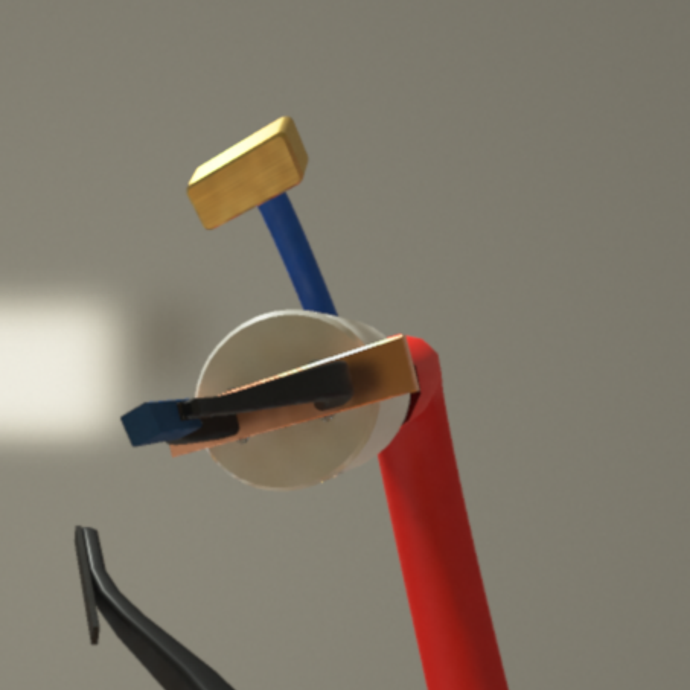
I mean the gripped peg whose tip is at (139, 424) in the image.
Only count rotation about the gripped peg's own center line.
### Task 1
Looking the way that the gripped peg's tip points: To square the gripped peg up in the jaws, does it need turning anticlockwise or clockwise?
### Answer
Anticlockwise
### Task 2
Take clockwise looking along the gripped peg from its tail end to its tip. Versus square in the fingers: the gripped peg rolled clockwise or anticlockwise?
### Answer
Clockwise
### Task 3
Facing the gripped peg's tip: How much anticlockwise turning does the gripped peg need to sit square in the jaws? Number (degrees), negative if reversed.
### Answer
-10.6
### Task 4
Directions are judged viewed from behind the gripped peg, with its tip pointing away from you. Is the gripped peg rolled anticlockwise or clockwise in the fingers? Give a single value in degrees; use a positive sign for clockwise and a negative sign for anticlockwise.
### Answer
+10.6
